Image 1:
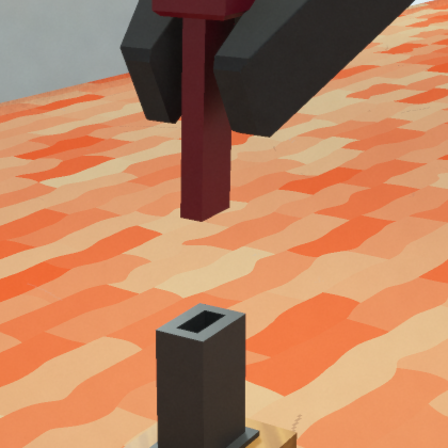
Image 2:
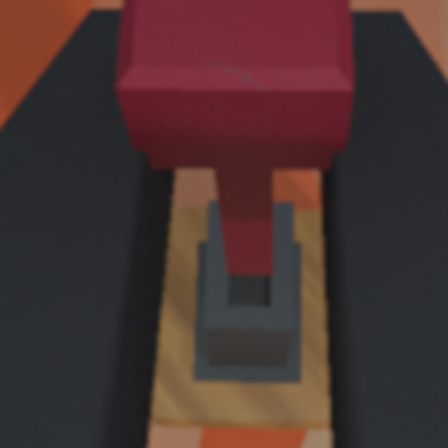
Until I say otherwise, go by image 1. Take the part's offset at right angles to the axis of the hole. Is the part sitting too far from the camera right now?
Yes

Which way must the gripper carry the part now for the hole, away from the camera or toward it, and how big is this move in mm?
Toward the camera, 1.4 mm.

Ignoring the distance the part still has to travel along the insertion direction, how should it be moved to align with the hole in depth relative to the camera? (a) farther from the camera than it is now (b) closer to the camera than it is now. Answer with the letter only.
b

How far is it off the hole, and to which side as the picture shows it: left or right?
0.9 mm to the right

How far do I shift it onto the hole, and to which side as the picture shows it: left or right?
0.9 mm to the left

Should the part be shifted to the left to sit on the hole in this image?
Yes
